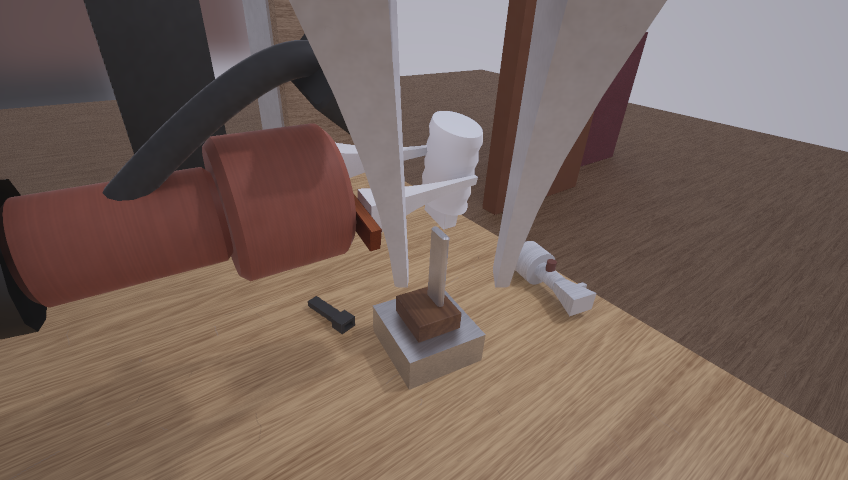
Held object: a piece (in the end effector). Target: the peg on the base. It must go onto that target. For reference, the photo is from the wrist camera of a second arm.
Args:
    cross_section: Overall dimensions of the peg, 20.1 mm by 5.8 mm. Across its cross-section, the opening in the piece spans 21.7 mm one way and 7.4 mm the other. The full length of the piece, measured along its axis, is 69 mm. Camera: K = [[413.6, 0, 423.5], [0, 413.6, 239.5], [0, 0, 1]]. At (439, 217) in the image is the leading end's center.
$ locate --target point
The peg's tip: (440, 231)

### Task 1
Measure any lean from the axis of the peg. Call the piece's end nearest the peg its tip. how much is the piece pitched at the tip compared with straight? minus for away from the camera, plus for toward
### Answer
-9°

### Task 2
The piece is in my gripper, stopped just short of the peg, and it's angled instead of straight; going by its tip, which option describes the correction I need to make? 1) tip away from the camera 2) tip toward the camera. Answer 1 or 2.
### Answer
2

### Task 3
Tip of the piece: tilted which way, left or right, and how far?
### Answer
5° to the left

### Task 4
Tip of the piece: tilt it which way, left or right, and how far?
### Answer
5° to the right

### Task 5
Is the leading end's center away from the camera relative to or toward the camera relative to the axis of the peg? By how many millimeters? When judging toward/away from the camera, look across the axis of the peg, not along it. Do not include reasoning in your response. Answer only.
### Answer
toward, 6.9 mm

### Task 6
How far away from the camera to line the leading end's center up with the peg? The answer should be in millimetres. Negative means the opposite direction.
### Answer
6.9

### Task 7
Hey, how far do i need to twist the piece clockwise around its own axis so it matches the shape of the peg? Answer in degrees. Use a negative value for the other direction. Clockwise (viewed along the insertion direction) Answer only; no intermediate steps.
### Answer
4

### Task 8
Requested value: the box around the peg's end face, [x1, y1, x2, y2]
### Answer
[433, 226, 447, 237]

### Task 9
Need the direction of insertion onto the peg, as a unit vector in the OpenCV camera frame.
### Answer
[-0.04, 0.86, 0.51]

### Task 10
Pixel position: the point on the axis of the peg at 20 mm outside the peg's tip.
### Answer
(442, 206)

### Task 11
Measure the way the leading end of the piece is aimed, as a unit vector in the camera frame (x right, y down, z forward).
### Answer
[-0.12, 0.76, 0.64]

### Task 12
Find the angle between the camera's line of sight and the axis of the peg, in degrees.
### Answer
60 degrees

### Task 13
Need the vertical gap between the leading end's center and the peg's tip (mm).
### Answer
15.0 mm

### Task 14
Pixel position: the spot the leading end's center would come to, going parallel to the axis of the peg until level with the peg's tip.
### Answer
(438, 236)
